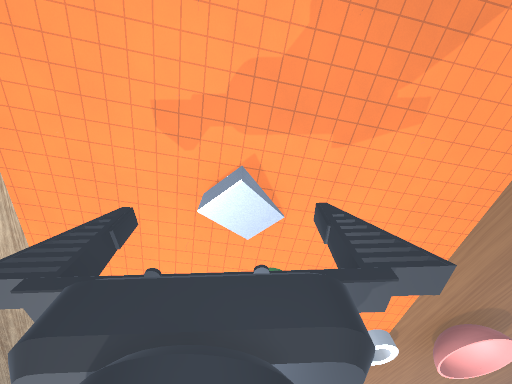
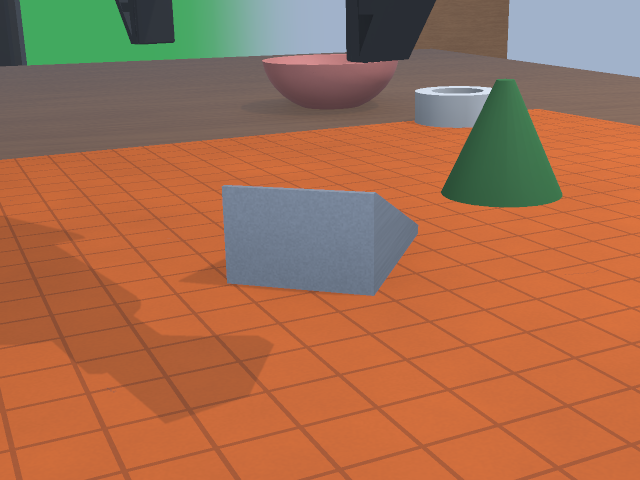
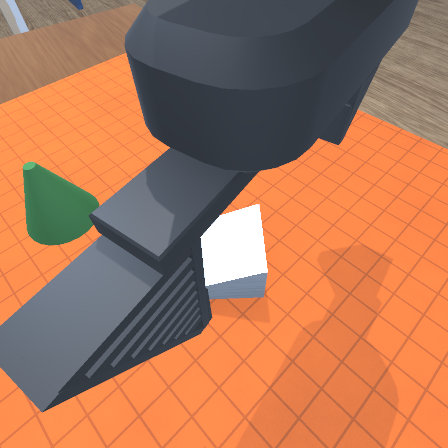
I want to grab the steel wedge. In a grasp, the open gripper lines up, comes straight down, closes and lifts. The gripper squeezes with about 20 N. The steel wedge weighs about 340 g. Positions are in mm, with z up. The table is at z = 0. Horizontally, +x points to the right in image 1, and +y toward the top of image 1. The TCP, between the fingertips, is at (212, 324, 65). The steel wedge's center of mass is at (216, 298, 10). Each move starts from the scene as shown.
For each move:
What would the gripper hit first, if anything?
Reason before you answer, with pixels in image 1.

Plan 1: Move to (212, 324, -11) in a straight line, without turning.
Path of the gripper's tip: (226, 213) to (233, 166)
Height above the table: 65 mm to -11 mm
After 65 mm, a finger hits the table at (170, 165).
Answer: The table

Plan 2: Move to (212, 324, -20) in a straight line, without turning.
Path of the gripper's tip: (226, 213) to (234, 162)
Height above the table: 65 mm to -20 mm
After 66 mm, a finger hits the table at (170, 165).
Answer: The table
